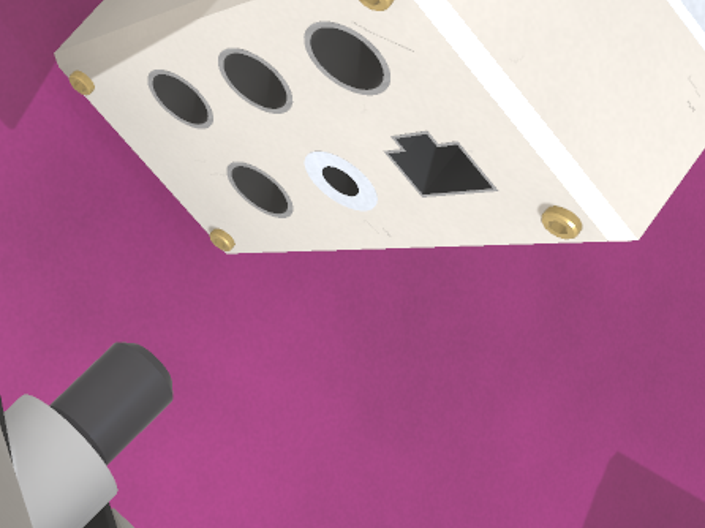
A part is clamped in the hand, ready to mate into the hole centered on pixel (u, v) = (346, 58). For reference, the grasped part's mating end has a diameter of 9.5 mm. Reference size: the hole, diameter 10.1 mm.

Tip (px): (150, 364)
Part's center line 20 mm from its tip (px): (31, 480)
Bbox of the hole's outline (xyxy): [310, 27, 383, 89]
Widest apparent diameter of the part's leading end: 57 px
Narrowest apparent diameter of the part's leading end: 18 px
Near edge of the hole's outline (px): (361, 40)
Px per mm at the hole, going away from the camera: 4.6
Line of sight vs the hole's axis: 58°
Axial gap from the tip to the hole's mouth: 42.1 mm
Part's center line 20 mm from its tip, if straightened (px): (43, 494)
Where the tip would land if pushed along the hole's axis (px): (353, 119)

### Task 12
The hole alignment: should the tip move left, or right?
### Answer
Left

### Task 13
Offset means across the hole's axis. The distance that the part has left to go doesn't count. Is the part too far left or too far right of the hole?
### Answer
right

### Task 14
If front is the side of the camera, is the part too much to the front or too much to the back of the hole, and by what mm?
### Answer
Too much to the back, 10.0 mm.

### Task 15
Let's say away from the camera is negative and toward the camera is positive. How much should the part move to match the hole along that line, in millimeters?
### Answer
+10.0 mm
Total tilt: 6°
